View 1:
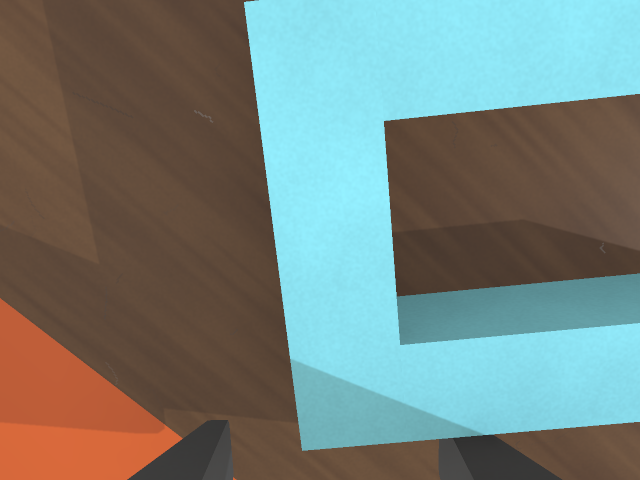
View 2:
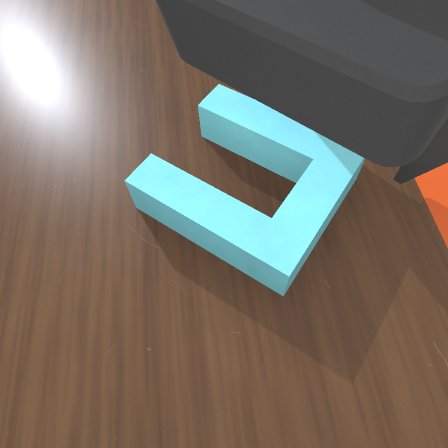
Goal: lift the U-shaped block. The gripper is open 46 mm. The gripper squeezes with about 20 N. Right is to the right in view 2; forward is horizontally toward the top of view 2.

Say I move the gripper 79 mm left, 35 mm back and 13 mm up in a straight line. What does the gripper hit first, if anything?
The U-shaped block
